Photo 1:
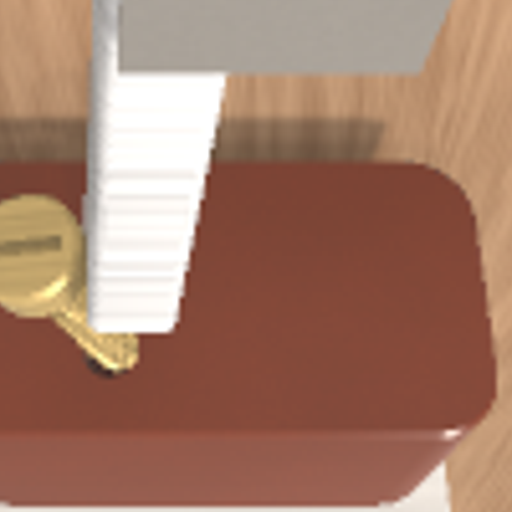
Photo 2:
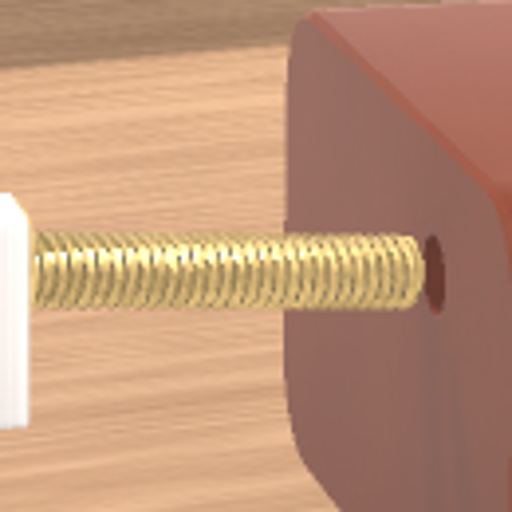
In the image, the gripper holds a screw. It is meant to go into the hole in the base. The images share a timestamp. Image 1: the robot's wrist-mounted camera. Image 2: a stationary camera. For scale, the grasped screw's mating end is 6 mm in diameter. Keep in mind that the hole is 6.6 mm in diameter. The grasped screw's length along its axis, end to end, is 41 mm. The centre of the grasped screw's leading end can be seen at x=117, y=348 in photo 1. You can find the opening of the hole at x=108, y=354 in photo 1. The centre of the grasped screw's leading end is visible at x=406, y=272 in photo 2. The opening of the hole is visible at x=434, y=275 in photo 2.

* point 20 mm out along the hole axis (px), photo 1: x=115, y=286
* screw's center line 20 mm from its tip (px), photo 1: x=78, y=306
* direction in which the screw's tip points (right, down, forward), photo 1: [0.27, 0.21, 0.94]
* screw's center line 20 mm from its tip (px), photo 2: x=185, y=270
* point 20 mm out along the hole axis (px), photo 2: x=186, y=291
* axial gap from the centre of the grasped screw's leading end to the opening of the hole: 2.0 mm
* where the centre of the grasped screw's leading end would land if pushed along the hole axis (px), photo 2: x=430, y=270
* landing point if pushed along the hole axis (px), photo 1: x=117, y=354
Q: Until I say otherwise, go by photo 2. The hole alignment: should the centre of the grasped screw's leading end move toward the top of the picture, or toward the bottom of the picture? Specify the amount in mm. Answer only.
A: 0.4 mm down
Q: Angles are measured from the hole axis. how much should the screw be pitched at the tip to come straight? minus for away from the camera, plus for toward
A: +17°
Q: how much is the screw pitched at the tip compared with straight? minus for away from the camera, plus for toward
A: -17°
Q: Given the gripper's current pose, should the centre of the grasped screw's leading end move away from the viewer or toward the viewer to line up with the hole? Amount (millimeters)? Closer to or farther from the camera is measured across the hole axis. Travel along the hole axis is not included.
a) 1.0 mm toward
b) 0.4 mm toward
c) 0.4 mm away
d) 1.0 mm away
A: a
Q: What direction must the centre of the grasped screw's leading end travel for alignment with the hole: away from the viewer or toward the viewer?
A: toward
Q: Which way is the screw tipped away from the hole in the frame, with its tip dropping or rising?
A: dropping
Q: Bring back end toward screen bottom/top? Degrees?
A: Toward screen bottom, 4°
